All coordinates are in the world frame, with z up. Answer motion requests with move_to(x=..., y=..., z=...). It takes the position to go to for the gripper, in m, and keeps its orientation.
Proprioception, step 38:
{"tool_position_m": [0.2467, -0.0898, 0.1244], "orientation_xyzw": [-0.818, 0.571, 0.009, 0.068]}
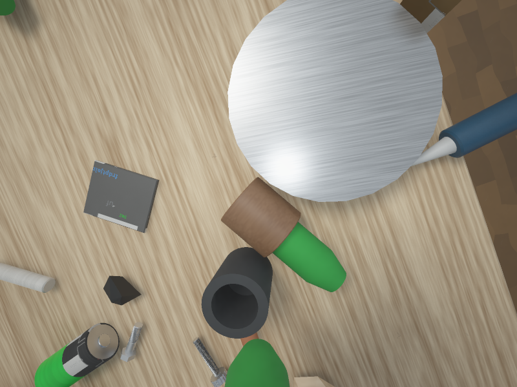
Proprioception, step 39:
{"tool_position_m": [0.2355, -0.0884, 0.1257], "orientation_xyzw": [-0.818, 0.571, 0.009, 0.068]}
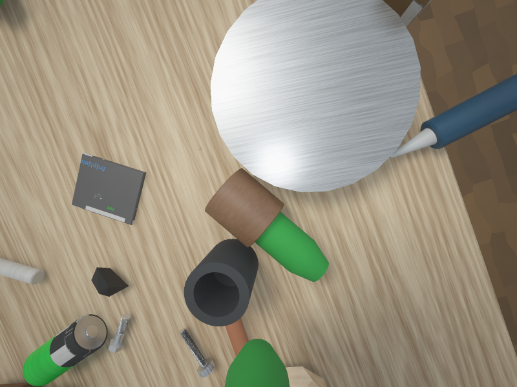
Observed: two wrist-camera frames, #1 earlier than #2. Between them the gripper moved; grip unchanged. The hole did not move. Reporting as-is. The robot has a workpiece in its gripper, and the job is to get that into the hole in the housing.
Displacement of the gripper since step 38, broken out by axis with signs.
[-0.0112, 0.0014, 0.0013]

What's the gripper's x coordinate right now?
0.2355 m
